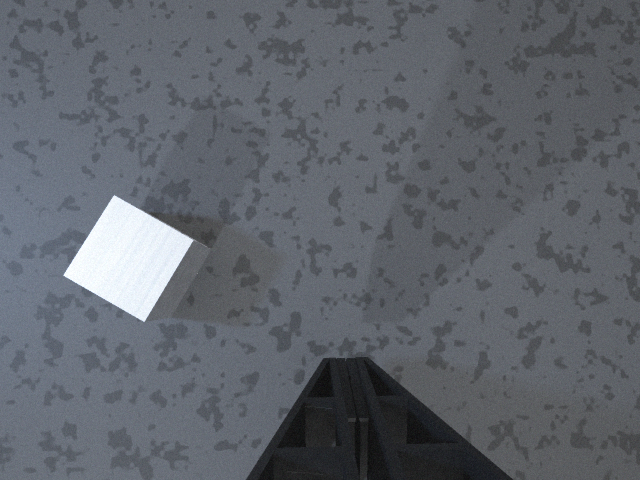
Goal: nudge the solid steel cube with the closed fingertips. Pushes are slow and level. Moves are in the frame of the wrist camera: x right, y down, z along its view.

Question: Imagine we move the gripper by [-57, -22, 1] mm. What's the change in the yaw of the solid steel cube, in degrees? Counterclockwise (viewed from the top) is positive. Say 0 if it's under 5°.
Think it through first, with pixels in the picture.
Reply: The push goes from [345, 383] to [128, 298].
In the picture, it goes mostly left.
The center of mass is at [144, 261]. Projected to the push's height, it's at [137, 259].
The push's line passes below the center of mass.
Pushing left, below the center of mass, turns it clockwise.
Answer: -44
